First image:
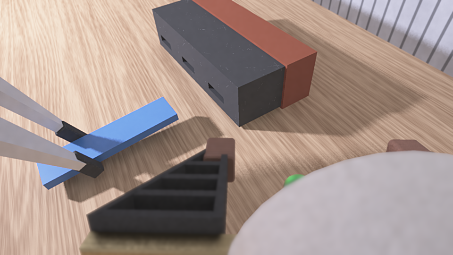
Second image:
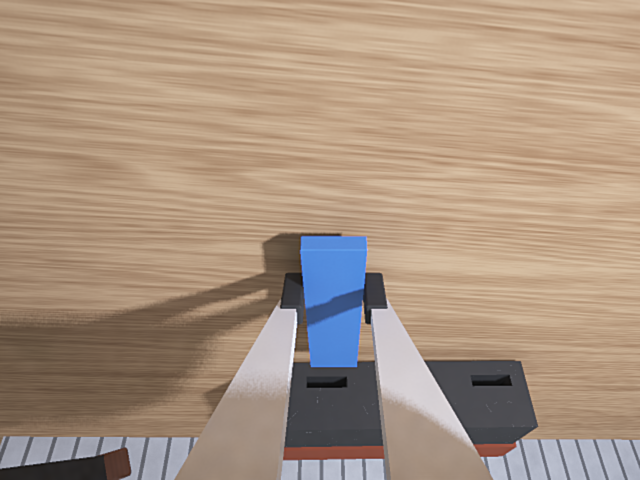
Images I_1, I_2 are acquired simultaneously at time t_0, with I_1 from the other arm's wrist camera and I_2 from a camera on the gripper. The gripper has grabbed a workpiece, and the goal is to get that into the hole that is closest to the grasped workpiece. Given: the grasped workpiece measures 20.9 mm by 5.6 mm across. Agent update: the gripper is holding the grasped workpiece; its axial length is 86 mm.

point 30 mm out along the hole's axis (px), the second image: [328, 360]

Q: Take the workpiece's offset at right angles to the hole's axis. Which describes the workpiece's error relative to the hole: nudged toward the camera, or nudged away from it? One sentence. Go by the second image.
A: It's nudged toward the camera.

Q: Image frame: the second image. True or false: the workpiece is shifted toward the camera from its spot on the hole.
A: True
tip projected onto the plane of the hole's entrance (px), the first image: [213, 88]
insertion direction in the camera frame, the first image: [0.84, -0.42, 0.34]
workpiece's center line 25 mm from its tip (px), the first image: [137, 125]

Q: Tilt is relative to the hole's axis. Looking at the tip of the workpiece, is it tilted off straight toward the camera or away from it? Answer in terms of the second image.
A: Toward

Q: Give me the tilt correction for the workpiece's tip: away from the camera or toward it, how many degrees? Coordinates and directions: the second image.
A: Away from the camera, 3°
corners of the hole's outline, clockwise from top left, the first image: [207, 82], [223, 97], [223, 104], [208, 88]

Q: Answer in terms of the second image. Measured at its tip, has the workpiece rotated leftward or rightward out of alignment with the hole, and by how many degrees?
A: Rightward, 2°
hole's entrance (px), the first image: [215, 92]

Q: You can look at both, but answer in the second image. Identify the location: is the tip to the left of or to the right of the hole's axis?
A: right

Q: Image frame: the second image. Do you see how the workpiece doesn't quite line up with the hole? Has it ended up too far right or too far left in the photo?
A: It's ended up too far right.
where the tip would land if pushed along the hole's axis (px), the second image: [331, 386]
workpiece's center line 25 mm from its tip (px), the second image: [333, 335]
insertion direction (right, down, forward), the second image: [-0.03, 0.58, 0.82]
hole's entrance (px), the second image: [326, 382]
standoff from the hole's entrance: 34.0 mm
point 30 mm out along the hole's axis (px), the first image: [178, 109]
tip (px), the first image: [170, 107]
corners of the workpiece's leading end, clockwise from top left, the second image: [311, 355], [356, 355], [356, 366], [310, 366]
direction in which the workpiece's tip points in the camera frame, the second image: [0.00, 0.63, 0.78]
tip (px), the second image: [333, 361]

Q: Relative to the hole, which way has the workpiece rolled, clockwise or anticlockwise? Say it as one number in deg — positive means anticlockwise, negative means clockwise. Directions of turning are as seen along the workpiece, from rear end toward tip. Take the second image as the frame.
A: -1
